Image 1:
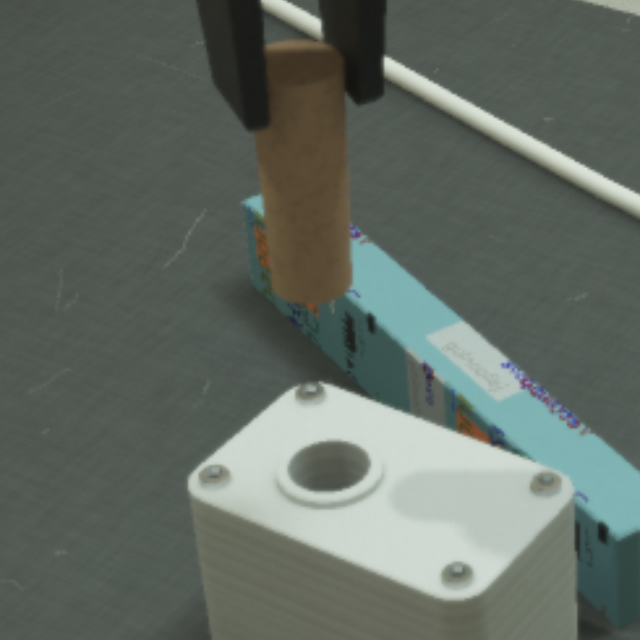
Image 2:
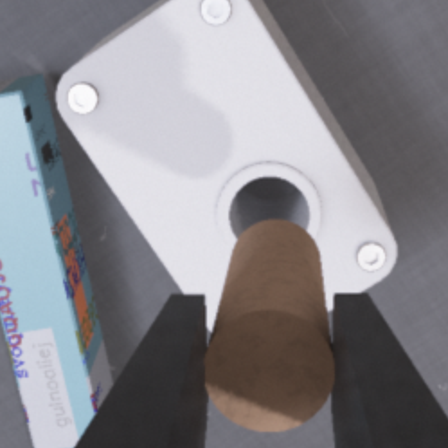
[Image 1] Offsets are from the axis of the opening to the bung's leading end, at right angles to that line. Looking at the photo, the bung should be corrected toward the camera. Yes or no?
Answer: No
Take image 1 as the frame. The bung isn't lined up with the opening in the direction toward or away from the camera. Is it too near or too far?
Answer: Too near
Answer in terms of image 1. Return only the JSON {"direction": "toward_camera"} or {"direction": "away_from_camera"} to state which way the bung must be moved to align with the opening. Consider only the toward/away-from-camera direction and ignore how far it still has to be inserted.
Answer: {"direction": "away_from_camera"}
